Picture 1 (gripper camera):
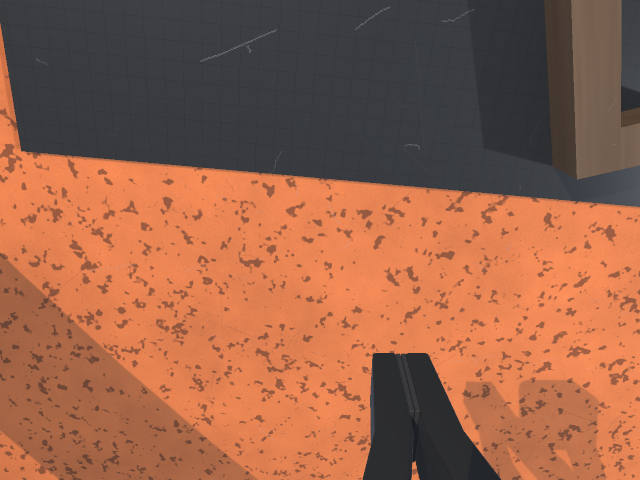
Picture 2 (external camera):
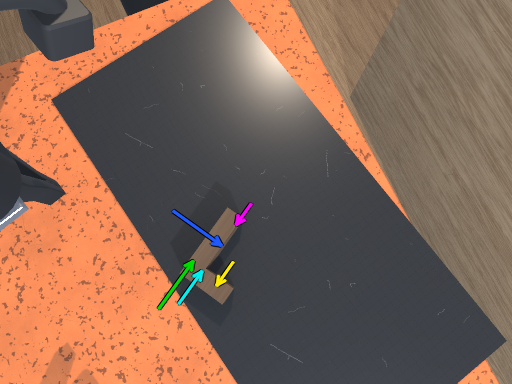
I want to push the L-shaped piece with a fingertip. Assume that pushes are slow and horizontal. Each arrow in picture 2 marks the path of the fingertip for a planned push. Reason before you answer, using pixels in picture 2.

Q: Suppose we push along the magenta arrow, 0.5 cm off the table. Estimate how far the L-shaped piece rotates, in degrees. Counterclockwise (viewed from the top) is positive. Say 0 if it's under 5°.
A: Center of mass: (213, 257)
Path: (250, 204) to (236, 224)
Looking along the push, its line passes 0.1 cm right of the center of mass.
That leaves almost no lever to turn it.
Answer: 0
